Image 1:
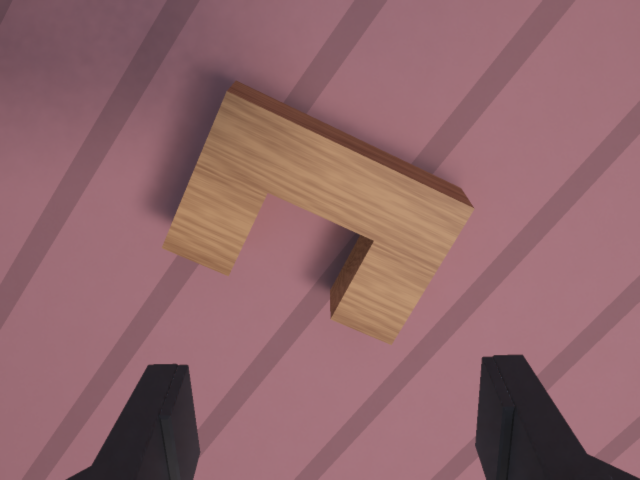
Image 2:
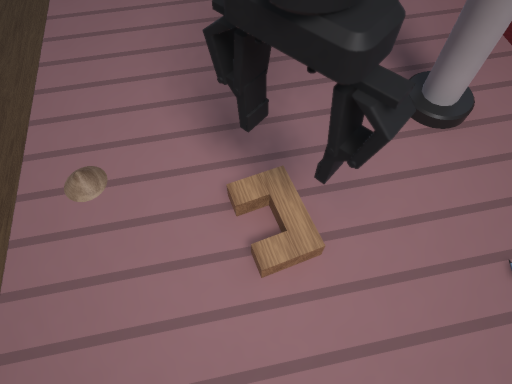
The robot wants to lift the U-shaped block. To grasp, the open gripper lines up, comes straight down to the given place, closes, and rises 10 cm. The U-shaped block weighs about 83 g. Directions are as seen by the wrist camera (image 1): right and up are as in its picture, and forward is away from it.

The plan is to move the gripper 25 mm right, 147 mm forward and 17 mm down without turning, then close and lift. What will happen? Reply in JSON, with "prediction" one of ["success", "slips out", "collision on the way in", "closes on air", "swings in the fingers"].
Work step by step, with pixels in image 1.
Open fingertips: (314, 360) and (451, 356)
Their height above the table: 14 mm
Way in: clear.
Between the pads: nothing. They close 2 mm to the side of it.
Answer: {"prediction": "closes on air"}
